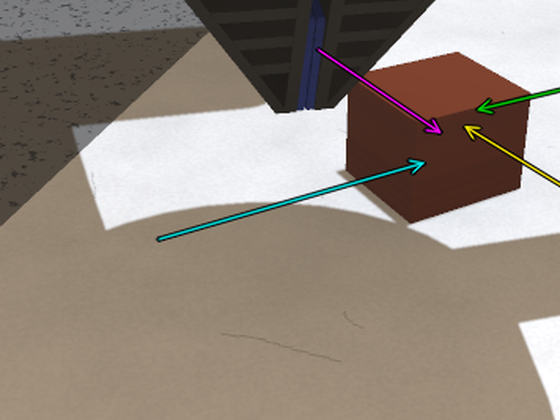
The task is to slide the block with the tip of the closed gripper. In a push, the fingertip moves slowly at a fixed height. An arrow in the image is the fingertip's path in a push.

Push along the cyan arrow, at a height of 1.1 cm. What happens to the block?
It slides, and turns counterclockwise by about 25° (seen from above).
